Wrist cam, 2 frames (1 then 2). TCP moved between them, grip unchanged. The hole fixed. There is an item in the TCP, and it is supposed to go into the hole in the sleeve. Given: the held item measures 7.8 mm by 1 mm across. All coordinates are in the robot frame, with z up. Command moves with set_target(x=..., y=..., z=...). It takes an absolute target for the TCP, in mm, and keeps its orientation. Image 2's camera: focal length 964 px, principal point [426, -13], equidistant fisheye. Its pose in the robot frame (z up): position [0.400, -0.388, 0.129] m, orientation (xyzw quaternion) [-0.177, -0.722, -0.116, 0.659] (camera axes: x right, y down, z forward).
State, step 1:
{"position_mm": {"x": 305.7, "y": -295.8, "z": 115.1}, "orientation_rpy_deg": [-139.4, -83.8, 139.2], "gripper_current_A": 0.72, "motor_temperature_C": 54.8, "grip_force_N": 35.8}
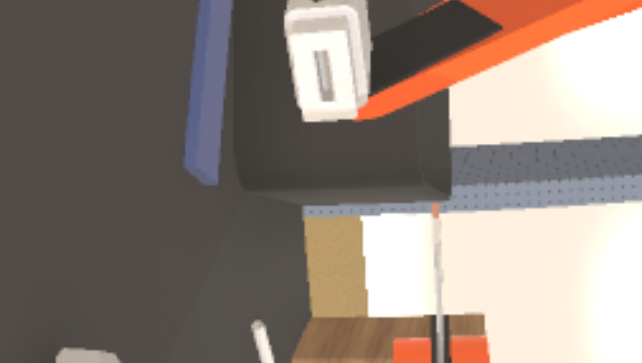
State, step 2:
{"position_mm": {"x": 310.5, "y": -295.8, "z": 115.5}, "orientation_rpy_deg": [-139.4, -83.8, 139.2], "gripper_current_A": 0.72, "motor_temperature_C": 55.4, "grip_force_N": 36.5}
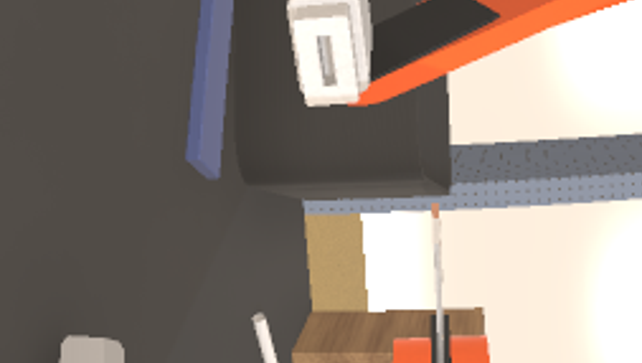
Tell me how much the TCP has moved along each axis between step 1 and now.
{"x": 4.8, "y": 0.0, "z": 0.4}
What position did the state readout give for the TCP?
{"x": 310.5, "y": -295.8, "z": 115.5}
